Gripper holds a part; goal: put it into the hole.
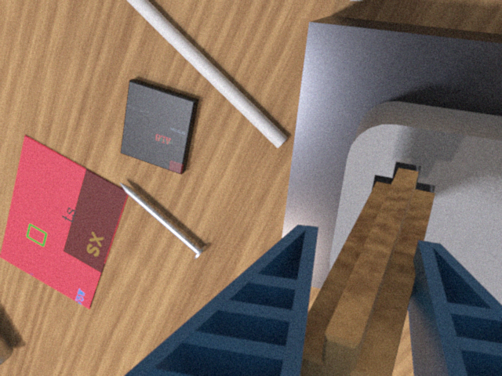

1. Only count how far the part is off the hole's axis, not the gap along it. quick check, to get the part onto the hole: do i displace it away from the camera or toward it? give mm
away from the camera, 3.4 mm
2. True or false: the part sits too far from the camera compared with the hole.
False
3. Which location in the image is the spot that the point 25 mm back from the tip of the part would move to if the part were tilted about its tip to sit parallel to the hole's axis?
(402, 240)
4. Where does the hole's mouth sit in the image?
(402, 191)
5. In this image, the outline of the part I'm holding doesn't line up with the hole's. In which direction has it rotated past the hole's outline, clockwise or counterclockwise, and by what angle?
Counterclockwise, 2°.
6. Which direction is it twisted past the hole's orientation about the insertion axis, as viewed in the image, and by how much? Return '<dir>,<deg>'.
counterclockwise,2
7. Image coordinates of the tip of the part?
(404, 194)
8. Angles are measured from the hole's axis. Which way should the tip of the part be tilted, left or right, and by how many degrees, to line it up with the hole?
Left, 7 degrees
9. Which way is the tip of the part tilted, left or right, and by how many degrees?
Right, 7 degrees
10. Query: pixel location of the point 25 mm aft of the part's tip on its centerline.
(386, 243)
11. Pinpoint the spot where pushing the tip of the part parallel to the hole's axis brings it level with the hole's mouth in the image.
(404, 179)
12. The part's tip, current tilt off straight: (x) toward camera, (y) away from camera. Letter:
x
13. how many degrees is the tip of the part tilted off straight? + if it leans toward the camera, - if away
+2°
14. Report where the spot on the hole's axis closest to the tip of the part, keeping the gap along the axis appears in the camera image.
(401, 207)
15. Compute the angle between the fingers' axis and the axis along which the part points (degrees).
14
